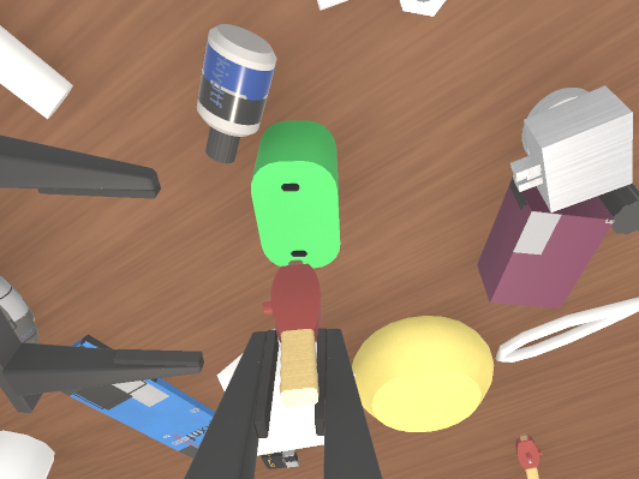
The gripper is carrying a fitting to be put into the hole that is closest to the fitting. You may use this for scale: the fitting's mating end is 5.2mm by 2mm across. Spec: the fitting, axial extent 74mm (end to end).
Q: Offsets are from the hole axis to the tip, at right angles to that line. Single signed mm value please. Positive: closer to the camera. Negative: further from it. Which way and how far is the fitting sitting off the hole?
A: 4

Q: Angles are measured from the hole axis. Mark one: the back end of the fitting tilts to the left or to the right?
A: right

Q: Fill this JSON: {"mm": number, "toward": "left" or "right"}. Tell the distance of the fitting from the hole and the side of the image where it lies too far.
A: {"mm": 1, "toward": "left"}

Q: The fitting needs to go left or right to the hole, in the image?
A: Right

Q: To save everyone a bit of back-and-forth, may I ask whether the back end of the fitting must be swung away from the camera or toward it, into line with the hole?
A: Away
